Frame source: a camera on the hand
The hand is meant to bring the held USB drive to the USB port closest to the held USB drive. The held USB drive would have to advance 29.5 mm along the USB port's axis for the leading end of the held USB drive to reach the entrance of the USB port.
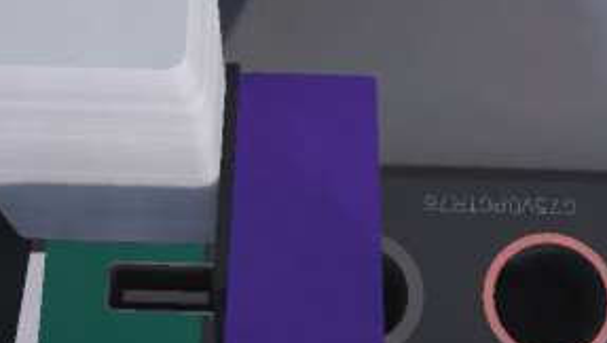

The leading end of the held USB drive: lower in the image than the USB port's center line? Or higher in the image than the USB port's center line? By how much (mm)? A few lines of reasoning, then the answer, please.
Tip at (138, 220), USB port at (165, 287)
Gap along the axis ≈ 29.5 mm
Pushed straight in, it lands at (164, 288)
Its miss has a component of 0.6 px down in the image
Scale that way ≈ 8.74 px/mm
Offset = 0.6 / 8.74 = 0.1 mm
Final answer: Lower, 0.1 mm
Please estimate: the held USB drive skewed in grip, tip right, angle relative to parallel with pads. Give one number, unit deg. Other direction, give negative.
0
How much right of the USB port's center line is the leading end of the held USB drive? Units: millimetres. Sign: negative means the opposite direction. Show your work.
Tip at (138, 220), USB port at (165, 287)
Gap along the axis ≈ 29.5 mm
Pushed straight in, it lands at (164, 288)
Its miss has a component of 1.7 px left
Scale that way ≈ 8.89 px/mm
Offset = 1.7 / 8.89 = 0.2 mm
Final answer: -0.2
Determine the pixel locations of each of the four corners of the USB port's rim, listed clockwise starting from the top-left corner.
(110, 263), (222, 266), (221, 312), (107, 308)
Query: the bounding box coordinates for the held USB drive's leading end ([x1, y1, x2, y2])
[70, 194, 205, 246]
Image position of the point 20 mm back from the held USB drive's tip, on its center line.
(112, 152)
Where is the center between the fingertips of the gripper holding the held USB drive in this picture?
(123, 148)
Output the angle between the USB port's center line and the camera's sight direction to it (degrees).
13°
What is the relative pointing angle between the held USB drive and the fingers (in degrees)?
70°
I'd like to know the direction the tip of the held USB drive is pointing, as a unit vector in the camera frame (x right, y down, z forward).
[-0.01, 0.30, 0.95]
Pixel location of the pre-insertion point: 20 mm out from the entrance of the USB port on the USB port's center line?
(149, 245)
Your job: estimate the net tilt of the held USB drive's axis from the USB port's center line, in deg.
0°
